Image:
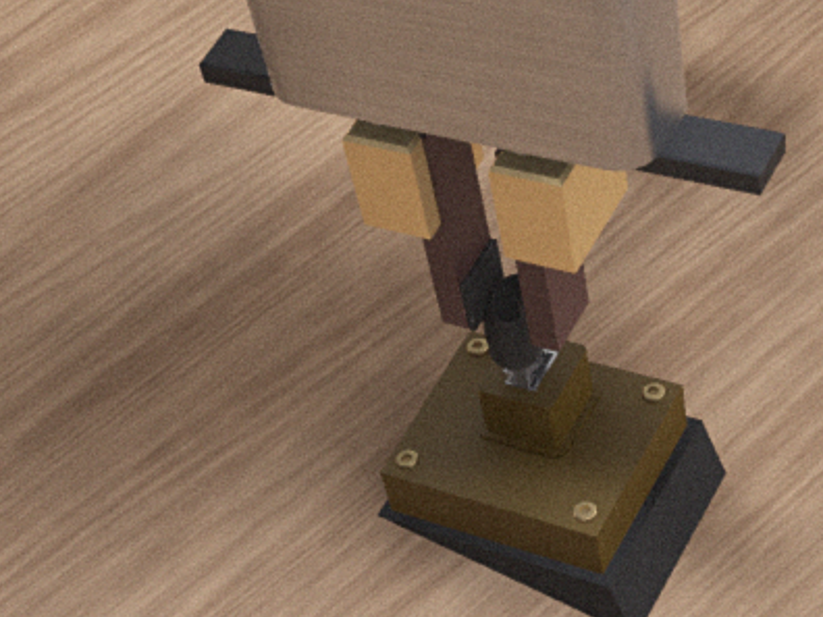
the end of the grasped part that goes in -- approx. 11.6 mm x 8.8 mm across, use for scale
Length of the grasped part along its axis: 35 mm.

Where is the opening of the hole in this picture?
[531, 367]
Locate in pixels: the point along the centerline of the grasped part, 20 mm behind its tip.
[518, 328]
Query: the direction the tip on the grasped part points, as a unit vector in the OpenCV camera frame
[0.21, 0.30, 0.93]
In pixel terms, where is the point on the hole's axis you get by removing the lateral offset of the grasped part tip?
[530, 361]
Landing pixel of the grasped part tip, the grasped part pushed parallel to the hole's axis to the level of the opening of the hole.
[527, 371]
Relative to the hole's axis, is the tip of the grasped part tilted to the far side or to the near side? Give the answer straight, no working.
far side
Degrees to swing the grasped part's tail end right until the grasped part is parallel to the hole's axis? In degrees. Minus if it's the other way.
0
